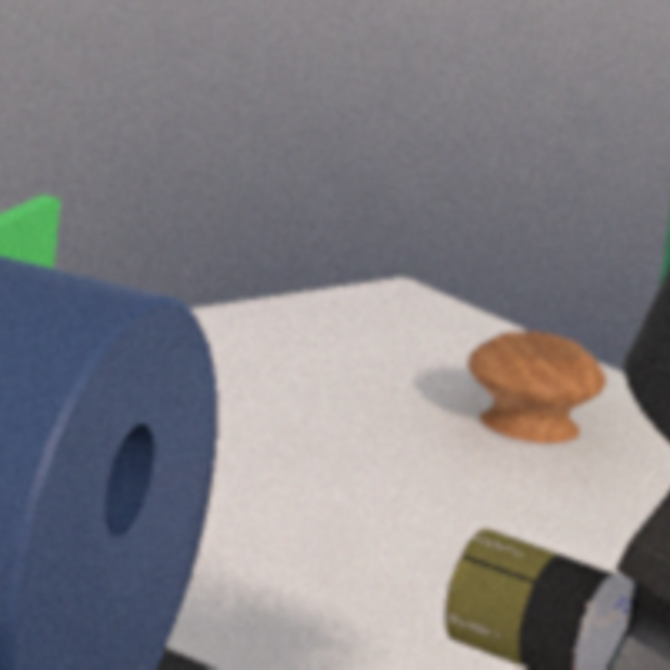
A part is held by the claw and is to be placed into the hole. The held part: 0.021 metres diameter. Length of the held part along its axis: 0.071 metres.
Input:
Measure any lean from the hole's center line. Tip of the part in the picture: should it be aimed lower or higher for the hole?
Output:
lower
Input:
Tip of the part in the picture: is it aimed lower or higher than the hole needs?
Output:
higher
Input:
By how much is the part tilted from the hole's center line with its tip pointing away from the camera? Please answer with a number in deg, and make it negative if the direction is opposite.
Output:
7
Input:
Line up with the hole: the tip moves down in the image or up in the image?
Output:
Up
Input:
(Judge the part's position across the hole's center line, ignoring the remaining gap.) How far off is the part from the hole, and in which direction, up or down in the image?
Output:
1.7 mm down
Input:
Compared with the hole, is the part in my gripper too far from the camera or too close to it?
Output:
It's too far from the camera.
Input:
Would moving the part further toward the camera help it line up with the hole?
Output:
Yes
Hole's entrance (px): (129,479)
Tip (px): (469,583)
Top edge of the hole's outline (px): (144,423)
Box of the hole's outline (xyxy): [104, 423, 154, 536]
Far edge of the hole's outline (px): (149,485)
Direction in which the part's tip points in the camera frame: [-0.83, -0.19, 0.53]
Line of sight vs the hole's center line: 68°
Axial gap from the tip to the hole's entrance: 67.3 mm
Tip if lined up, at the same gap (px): (465,572)
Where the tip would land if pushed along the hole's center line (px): (136,491)
